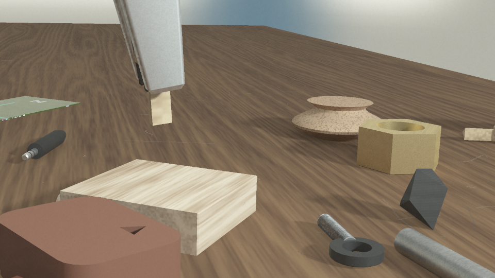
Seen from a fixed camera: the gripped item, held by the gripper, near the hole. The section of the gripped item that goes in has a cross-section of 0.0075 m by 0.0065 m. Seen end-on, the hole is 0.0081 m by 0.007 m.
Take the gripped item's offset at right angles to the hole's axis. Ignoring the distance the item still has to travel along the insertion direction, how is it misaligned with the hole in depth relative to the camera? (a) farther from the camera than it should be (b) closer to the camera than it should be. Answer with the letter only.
a
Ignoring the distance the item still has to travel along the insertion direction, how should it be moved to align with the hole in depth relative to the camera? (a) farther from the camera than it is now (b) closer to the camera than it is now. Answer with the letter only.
b
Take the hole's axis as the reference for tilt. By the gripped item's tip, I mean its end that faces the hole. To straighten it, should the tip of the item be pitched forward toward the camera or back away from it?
The tip should be pitched back away from the camera.
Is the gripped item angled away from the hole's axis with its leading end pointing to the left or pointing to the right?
right
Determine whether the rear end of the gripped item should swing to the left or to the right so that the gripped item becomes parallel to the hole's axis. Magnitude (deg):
3.9° right
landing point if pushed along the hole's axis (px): (158, 218)
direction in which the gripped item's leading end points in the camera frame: [0.05, 0.99, 0.14]
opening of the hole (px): (133, 229)
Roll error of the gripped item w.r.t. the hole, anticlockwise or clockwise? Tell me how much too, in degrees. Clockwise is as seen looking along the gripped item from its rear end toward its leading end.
26.3° clockwise
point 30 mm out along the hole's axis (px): (132, 130)
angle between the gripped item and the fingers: 8.8°
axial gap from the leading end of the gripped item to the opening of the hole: 30 mm
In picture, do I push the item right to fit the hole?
No
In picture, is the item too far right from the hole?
Yes
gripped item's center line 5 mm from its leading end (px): (156, 107)
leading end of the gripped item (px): (158, 123)
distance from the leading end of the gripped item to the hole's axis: 12 mm
